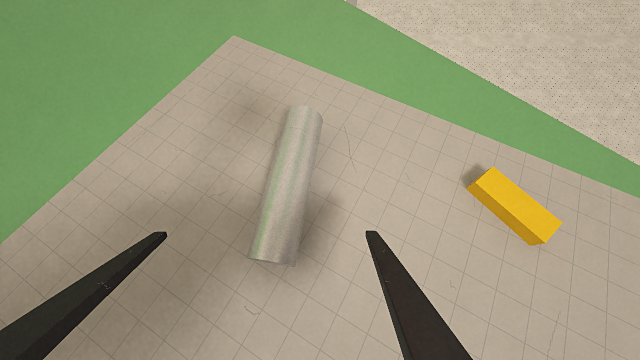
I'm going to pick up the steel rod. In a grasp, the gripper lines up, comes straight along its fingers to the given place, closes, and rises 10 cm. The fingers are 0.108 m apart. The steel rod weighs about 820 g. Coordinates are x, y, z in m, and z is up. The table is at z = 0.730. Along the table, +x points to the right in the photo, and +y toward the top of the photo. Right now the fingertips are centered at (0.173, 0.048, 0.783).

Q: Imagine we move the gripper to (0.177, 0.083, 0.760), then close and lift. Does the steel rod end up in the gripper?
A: No.
